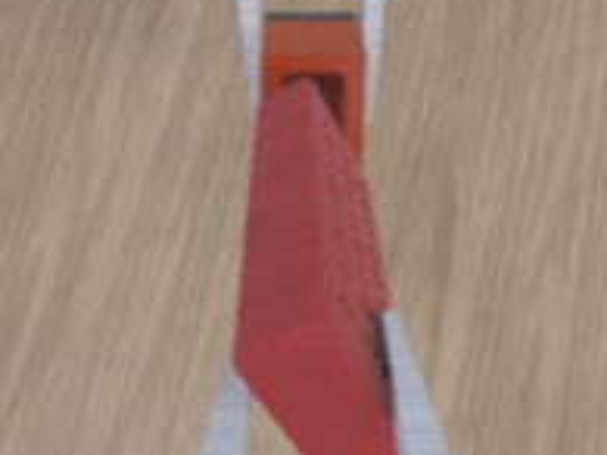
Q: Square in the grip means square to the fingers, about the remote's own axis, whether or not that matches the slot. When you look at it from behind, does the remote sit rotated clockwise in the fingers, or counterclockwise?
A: counterclockwise
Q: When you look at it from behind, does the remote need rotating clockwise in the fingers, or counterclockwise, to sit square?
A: clockwise
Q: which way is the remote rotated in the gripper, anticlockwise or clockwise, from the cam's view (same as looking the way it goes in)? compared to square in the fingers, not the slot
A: anticlockwise
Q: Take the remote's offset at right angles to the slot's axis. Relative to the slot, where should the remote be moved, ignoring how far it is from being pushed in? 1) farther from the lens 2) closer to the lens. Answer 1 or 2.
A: 1
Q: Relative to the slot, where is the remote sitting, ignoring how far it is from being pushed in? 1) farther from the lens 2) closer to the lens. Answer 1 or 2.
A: 2
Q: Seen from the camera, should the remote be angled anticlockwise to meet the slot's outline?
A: No
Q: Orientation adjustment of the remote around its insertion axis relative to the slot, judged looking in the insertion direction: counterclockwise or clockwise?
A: clockwise
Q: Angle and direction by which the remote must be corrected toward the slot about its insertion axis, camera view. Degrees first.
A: 28.2° clockwise
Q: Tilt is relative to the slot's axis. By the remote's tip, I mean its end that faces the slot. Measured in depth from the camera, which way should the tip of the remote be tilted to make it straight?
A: Away from the camera
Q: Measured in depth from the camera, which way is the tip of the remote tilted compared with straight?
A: Toward the camera
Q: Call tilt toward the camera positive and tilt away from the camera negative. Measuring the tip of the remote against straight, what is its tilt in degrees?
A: +2.1°
